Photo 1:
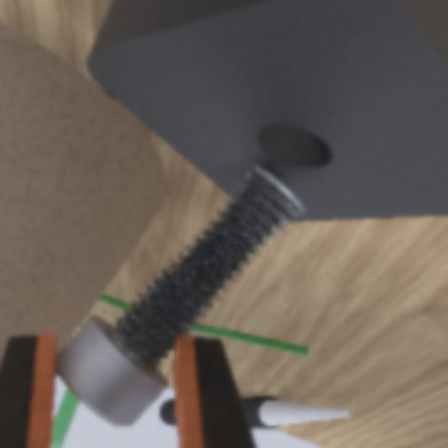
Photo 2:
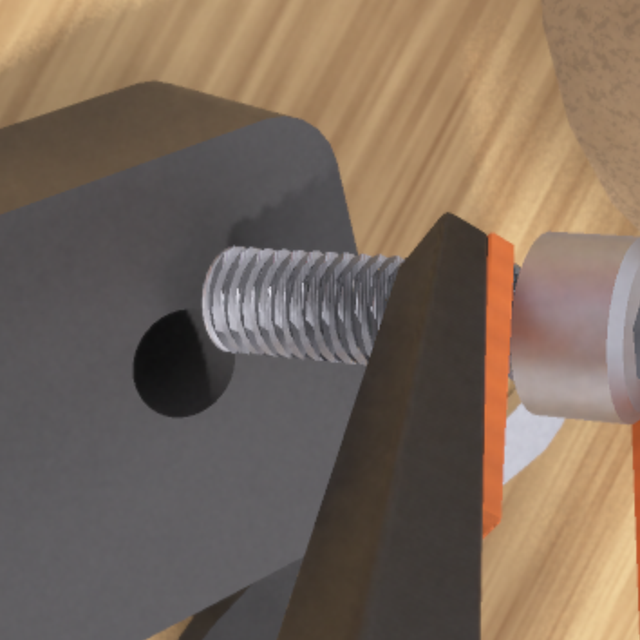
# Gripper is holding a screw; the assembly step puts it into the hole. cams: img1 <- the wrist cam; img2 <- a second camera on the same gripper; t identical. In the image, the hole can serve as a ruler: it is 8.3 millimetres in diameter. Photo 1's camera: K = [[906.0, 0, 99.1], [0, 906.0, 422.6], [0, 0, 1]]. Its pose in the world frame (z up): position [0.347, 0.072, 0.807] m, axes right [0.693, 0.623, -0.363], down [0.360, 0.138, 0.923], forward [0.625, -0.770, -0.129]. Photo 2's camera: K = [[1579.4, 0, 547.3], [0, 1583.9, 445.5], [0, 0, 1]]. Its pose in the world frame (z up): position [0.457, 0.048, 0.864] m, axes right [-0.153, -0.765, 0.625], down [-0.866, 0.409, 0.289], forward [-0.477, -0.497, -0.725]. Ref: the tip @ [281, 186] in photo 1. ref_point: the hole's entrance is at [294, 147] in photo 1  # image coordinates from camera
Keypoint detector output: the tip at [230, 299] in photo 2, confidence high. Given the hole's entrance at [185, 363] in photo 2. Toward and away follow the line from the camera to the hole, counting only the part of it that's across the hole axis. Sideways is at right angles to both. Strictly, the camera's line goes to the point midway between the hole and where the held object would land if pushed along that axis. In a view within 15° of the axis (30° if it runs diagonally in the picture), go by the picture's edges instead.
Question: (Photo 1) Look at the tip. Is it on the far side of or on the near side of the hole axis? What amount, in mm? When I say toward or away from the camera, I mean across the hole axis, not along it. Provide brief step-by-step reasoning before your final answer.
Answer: Photo 1: tip at [281, 186], hole at [294, 147]
Photo 2: tip at [230, 299], hole at [185, 363]
Let g be the gap along the axis, d the offset away from photo 1's camera, and s the offset to the right in photo 1
s ≈ 0.2 mm
In photo 1 it looks 4.3 mm out along the axis: 0.89 g + 0.46 d = 4.3
In photo 2 it looks -5.7 mm across the axis (down is positive): -1.0 d + 0.06 s = -5.7
Solving: g = 1.9 mm, d = 5.7 mm
Answer: far side, 5.7 mm

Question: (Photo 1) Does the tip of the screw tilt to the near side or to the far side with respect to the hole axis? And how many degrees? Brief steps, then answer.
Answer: If it were straight, the screw would be seen about 65° from end-on
It's seen about 85° from end-on
Its back end leans 85 - 65 = 20° to the far side, so its tip points to the near side
Answer: near side, 20 degrees
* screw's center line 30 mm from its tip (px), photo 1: [102, 381]
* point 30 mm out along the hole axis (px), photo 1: [194, 409]
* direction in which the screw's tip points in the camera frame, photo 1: [0.66, -0.71, -0.23]
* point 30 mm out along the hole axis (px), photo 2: [412, 489]
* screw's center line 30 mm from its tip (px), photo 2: [616, 329]
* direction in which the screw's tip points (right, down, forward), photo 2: [-0.93, -0.10, 0.36]
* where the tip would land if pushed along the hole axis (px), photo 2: [217, 293]
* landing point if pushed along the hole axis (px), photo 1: [287, 170]

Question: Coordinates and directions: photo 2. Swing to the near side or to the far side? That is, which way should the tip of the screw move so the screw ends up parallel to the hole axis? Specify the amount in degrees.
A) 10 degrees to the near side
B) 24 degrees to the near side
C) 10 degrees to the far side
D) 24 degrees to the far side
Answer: D

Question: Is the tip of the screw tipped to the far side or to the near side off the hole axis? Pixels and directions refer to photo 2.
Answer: near side
